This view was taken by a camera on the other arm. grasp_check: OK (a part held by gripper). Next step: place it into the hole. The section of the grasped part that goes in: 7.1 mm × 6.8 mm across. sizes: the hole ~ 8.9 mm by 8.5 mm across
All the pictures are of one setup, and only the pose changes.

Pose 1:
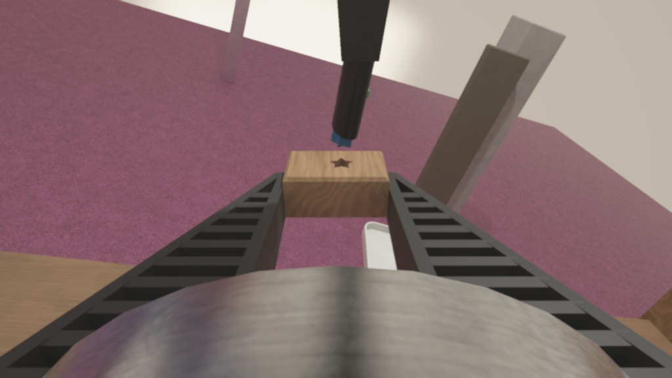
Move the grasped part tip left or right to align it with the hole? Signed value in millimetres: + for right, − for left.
-0.1
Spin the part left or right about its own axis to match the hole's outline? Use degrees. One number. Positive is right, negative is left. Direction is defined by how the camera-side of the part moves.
-14
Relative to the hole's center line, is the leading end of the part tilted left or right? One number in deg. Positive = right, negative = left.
-10
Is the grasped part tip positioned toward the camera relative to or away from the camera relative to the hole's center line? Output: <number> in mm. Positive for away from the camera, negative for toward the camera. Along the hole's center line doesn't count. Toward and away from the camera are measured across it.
-9.6
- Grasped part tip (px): [341, 143]
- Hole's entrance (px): [341, 163]
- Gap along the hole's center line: 12.2 mm

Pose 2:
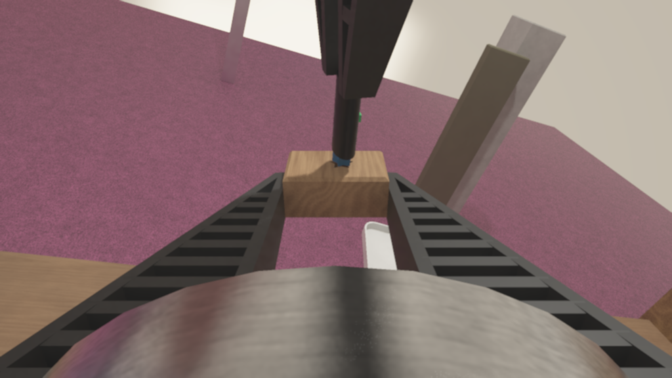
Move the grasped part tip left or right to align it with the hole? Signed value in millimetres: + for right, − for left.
-0.3
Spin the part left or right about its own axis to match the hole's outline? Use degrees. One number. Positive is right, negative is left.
-11
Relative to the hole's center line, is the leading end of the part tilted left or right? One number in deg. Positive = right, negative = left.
-4
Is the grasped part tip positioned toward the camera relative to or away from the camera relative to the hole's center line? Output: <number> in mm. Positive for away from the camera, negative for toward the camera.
-0.3
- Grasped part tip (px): [342, 162]
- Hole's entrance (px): [341, 163]
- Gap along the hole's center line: 0.6 mm

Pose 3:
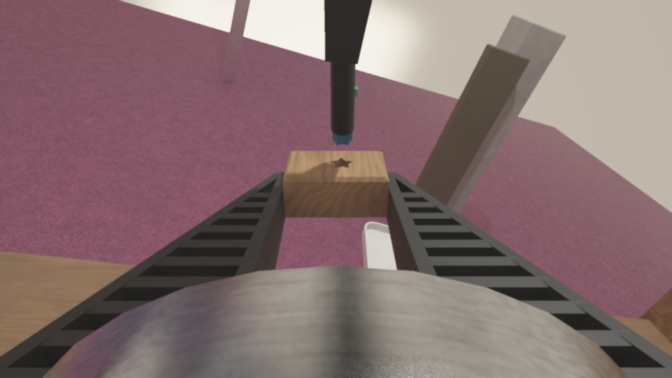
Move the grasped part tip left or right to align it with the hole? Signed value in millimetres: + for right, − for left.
-0.3
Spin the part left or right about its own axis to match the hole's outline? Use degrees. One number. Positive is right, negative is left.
0
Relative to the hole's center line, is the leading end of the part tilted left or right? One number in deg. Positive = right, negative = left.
0
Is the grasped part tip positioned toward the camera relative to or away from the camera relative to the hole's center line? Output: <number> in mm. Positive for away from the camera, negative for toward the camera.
0.4
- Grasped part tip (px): [342, 142]
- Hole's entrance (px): [341, 163]
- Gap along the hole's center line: 8.1 mm

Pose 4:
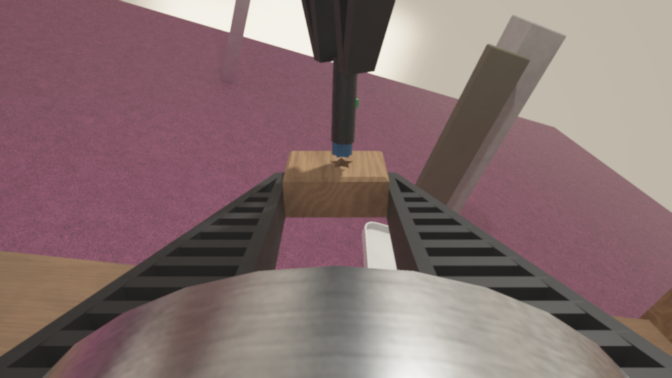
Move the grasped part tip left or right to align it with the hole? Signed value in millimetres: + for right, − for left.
-0.2
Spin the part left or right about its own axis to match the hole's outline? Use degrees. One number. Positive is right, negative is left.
-3
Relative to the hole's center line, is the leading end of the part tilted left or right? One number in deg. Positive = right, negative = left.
-2
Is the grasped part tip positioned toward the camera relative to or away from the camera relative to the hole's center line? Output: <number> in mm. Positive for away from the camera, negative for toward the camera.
-3.8
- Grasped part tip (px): [342, 155]
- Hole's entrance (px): [341, 163]
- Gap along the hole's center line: 4.8 mm

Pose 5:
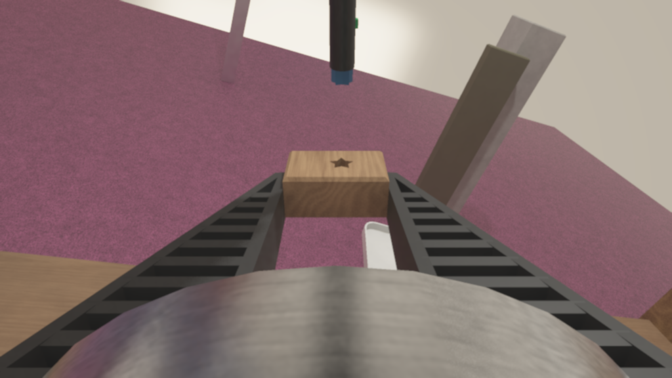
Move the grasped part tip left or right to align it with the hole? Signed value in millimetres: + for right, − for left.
0.0
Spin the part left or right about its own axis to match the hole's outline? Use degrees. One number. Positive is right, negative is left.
0
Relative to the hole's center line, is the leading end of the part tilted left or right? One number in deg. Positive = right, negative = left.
0
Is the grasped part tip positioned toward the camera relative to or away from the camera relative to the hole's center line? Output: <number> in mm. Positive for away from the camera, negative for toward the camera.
0.0
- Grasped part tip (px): [342, 82]
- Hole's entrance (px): [341, 163]
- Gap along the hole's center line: 29.4 mm

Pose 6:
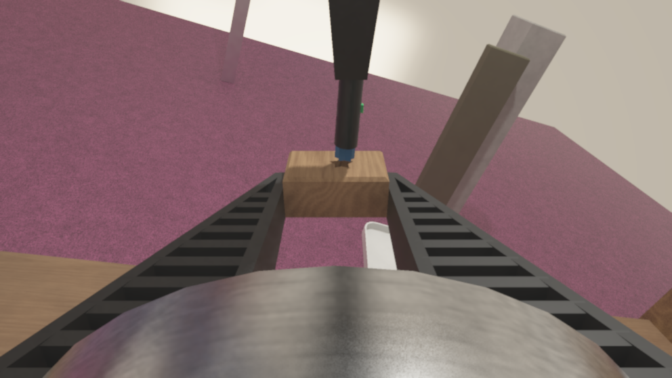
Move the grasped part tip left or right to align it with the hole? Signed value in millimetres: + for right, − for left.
-1.1
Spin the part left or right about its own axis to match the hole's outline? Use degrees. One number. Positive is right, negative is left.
0
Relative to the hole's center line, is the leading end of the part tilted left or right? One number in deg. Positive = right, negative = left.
-4
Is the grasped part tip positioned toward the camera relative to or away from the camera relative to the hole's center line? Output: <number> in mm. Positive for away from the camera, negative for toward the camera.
-3.1
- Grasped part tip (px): [344, 158]
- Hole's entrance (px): [341, 163]
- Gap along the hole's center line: 3.3 mm
